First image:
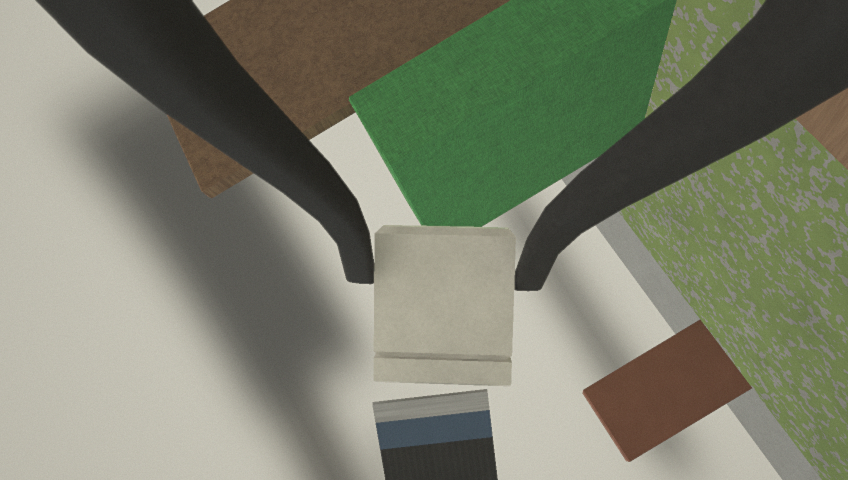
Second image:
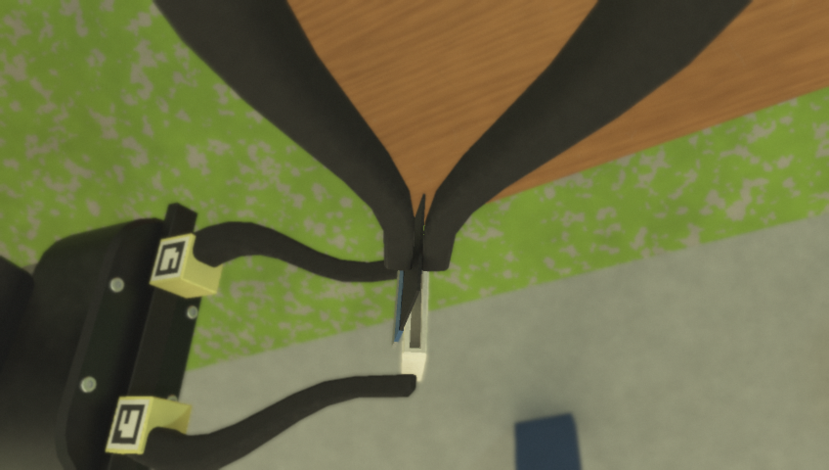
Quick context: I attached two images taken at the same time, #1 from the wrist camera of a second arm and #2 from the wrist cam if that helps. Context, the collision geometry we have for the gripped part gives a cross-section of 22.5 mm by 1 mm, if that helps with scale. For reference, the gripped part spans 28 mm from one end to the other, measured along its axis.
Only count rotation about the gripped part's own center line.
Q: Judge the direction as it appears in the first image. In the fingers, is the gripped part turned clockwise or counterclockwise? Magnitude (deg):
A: 2° counterclockwise
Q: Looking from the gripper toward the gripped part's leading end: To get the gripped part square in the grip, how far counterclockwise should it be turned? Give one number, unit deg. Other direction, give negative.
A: 2
